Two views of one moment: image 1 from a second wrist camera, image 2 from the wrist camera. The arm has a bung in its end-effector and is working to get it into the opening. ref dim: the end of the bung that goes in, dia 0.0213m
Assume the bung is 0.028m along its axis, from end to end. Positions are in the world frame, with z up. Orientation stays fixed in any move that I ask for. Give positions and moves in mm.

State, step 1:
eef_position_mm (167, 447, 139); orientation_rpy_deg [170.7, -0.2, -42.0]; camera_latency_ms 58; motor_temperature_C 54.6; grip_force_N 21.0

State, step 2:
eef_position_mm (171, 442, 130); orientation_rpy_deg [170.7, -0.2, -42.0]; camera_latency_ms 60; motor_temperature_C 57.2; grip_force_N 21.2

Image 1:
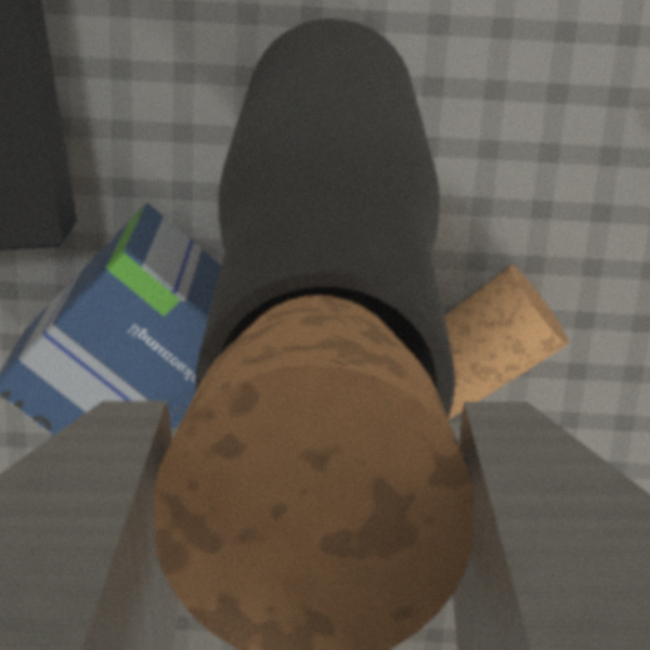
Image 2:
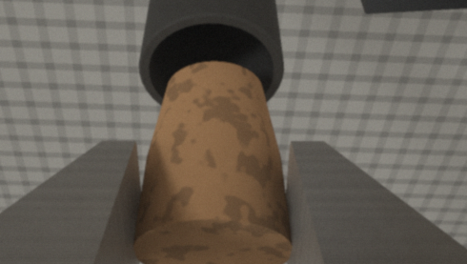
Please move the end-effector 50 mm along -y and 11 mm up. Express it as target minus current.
(0, -50, 11)

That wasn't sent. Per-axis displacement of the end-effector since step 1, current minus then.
(4, -5, -9)
